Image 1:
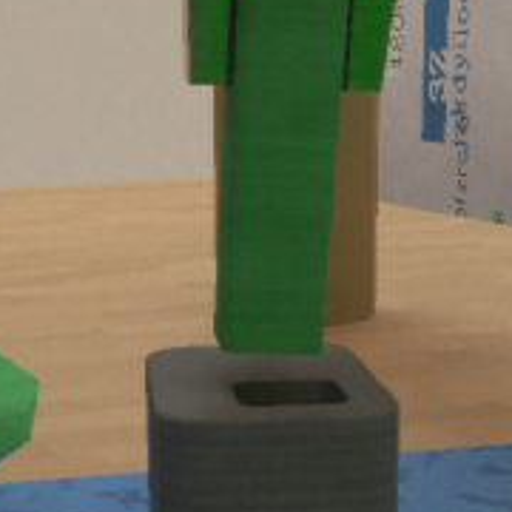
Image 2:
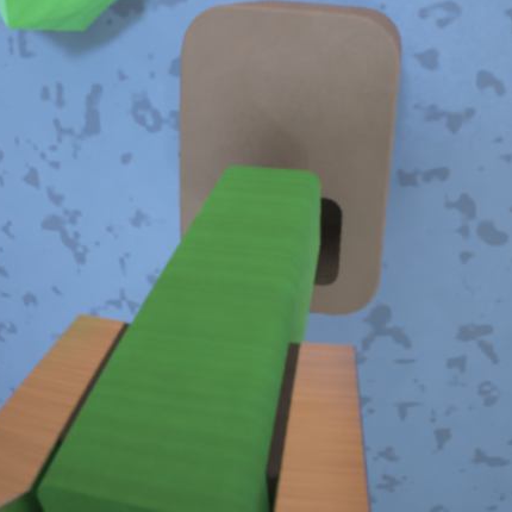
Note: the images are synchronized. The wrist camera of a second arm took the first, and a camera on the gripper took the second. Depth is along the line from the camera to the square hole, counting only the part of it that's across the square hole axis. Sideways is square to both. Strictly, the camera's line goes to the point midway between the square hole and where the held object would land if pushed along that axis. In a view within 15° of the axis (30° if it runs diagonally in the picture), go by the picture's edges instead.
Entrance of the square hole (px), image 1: [288, 392]
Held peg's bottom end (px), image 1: [266, 341]
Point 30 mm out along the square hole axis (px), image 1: [288, 233]
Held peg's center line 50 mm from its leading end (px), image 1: [283, 76]
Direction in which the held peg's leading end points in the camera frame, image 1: [-0.04, 0.95, 0.32]
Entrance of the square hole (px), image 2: [292, 239]
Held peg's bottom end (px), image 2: [270, 214]
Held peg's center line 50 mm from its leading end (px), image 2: [211, 383]
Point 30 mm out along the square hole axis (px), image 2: [260, 311]
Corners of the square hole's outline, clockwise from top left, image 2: [245, 188], [343, 199], [337, 287], [244, 275]
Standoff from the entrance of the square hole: 8.1 mm
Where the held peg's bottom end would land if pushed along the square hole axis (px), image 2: [279, 199]
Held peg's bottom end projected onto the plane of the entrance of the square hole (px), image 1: [266, 382]
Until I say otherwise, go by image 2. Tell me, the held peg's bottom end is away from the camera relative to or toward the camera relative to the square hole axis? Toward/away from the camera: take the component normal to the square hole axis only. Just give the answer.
Toward
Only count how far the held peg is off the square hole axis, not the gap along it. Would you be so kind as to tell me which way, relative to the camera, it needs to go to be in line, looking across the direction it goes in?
Away from the camera
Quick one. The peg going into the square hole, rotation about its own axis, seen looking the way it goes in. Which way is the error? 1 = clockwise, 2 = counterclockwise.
2
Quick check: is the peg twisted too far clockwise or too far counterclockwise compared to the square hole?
counterclockwise
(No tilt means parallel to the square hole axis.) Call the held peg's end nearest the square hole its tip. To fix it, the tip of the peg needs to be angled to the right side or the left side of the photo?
It needs to be angled to the right side.
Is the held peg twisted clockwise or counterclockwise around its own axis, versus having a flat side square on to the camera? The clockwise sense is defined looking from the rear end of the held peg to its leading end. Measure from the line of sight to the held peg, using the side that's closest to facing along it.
Counterclockwise
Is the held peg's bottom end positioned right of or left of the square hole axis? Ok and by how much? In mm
Left, 6.2 mm
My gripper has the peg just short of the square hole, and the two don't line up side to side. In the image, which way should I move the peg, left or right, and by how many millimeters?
Right, 6.2 mm
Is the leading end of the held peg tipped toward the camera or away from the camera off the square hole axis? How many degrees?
Toward, 2°
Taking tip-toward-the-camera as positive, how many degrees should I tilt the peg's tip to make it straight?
-2 degrees
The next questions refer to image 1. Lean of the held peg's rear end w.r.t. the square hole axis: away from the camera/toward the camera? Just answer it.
Toward
